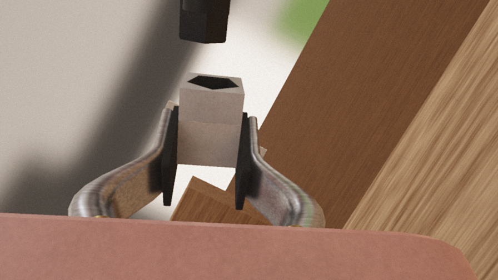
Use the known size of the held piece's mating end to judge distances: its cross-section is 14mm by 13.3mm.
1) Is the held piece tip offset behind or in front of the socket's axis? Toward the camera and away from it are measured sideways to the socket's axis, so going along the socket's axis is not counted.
behind
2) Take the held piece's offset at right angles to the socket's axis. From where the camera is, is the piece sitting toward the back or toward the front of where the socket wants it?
back
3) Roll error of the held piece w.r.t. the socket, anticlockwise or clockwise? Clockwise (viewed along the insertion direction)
anticlockwise
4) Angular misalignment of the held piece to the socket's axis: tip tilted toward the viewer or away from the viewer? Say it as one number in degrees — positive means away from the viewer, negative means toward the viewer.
0
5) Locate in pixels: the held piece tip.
(202, 39)
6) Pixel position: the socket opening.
(213, 82)
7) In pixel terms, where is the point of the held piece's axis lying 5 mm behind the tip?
(203, 22)
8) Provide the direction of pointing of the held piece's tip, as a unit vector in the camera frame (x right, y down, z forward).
[-0.12, 0.90, 0.41]
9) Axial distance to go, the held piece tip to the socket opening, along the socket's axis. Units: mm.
11.1 mm
